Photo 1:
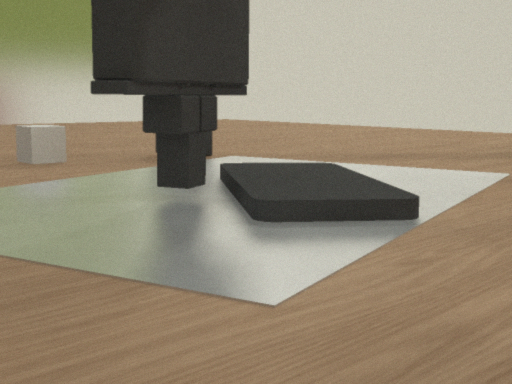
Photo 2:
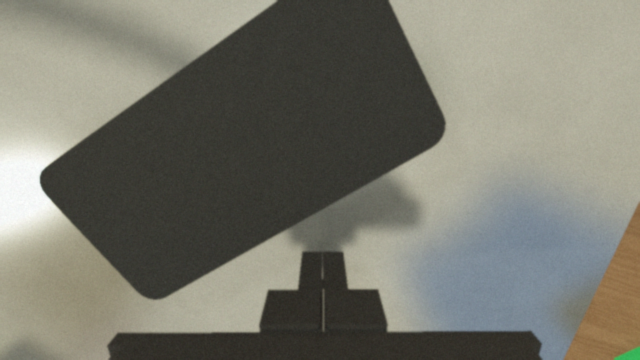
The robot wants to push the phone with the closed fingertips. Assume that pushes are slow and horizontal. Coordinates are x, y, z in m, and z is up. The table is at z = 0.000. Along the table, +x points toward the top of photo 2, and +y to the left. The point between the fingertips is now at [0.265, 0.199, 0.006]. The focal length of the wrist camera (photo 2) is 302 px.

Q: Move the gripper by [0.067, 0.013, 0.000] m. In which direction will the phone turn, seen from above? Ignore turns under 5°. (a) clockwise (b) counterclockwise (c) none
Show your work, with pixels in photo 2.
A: The push goes from [322, 268] to [292, 127].
In photo 2, it goes mostly up.
The center of mass is at [238, 154].
The push's line passes right of the center of mass.
Pushing up, right of the center of mass, turns it counterclockwise.
Answer: b

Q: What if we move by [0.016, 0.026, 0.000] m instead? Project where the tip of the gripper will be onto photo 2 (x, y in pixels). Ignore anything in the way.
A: [267, 237]

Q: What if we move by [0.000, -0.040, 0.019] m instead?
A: [418, 294]

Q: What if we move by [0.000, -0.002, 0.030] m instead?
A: [329, 313]

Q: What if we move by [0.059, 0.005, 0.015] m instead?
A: [310, 156]
